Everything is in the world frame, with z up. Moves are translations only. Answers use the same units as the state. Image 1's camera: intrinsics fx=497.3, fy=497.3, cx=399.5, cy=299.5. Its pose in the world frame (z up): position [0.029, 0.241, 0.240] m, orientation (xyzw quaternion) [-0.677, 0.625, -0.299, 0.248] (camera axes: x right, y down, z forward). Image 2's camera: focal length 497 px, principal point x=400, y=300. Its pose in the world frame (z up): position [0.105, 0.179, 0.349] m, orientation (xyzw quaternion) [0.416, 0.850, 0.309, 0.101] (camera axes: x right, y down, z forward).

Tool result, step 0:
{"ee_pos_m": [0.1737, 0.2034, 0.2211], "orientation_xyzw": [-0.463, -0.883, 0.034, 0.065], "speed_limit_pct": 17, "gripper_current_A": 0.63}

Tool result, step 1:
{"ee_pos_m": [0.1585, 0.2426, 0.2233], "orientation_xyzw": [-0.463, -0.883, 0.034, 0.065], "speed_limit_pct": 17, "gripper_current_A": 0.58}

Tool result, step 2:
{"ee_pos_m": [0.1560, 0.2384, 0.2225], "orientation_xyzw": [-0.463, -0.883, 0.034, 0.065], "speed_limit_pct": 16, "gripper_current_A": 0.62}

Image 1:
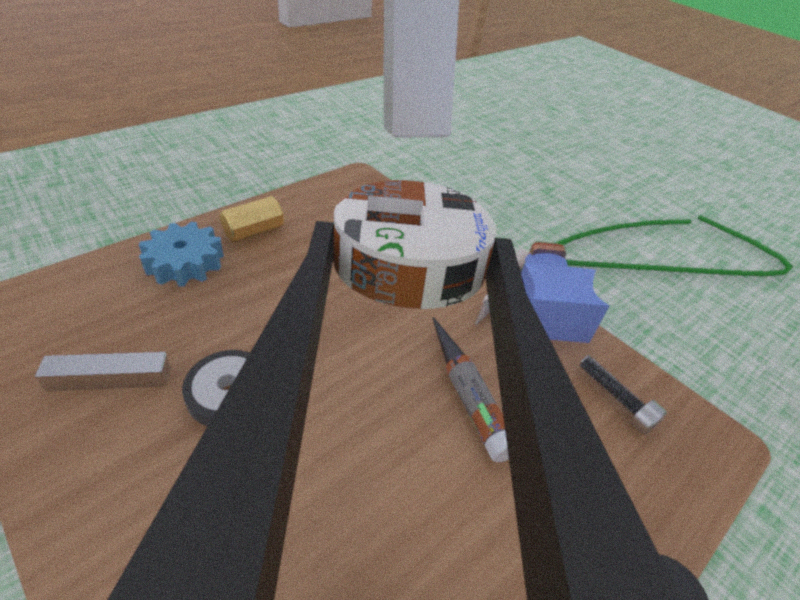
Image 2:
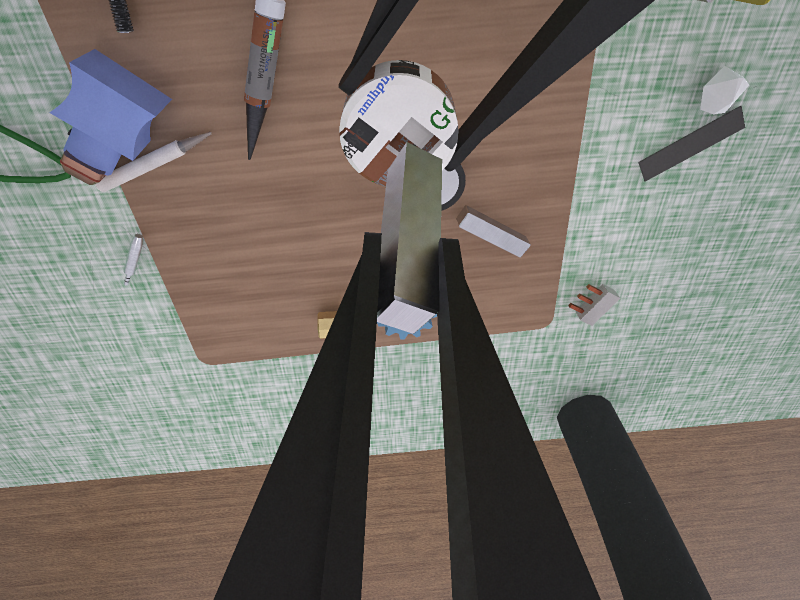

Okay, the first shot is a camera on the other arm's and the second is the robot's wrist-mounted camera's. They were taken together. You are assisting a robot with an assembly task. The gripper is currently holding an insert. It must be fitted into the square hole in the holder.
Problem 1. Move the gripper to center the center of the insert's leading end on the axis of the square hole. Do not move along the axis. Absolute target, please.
[0.1593, 0.2414, 0.2220]
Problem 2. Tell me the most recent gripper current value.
0.62 A
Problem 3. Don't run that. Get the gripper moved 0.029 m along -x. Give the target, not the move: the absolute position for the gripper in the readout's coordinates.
[0.1270, 0.2384, 0.2225]
